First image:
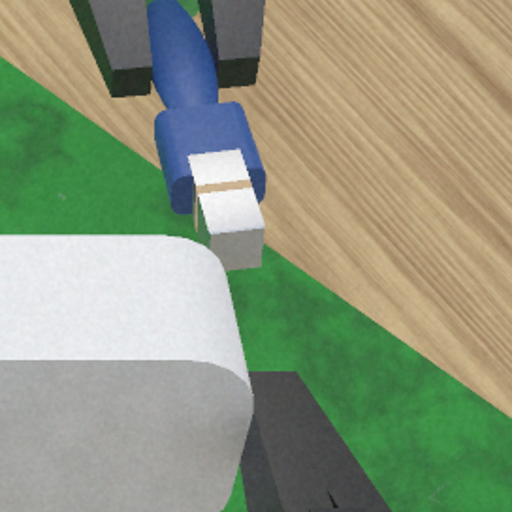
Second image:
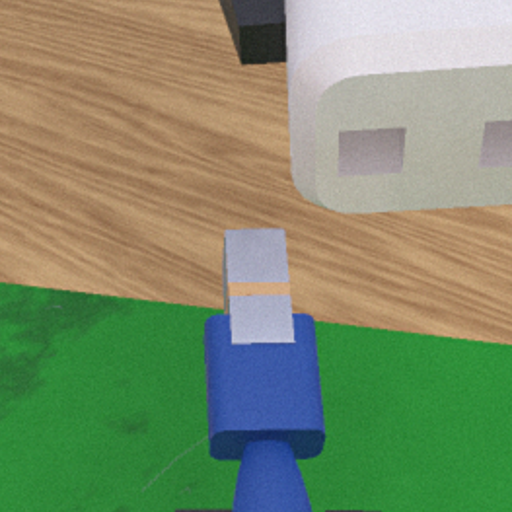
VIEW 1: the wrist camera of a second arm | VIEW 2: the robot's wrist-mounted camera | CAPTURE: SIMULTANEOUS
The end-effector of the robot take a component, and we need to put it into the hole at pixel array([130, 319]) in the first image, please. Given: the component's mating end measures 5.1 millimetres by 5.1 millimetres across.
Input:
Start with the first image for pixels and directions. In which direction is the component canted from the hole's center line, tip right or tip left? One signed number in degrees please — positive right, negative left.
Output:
2.2
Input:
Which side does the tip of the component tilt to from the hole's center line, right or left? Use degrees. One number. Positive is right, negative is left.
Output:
2.2
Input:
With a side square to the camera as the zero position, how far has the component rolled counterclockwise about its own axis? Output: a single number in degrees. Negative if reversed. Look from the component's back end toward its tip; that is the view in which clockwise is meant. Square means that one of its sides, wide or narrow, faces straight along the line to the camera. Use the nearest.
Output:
14.5
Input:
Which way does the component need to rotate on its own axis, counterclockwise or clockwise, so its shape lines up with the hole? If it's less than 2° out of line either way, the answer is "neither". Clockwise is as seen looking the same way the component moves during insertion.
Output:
Counterclockwise
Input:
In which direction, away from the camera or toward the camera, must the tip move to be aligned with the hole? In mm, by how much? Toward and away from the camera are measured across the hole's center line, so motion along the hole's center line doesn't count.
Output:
Toward, 3.2 mm
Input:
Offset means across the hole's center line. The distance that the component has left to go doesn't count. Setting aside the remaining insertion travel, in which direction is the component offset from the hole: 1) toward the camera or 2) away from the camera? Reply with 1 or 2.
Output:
2
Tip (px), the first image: (235, 250)
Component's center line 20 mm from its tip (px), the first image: (198, 125)
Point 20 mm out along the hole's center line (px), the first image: (110, 178)
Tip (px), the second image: (252, 247)
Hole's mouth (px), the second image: (371, 152)
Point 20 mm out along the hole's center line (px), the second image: (385, 337)
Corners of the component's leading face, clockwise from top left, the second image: (224, 228), (284, 227), (278, 265), (221, 265)
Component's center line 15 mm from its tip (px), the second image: (263, 392)
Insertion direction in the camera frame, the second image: [0.01, -0.90, 0.45]
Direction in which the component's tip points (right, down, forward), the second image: [-0.03, -0.89, 0.45]
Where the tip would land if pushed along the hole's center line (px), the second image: (250, 163)
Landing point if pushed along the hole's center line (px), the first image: (252, 322)
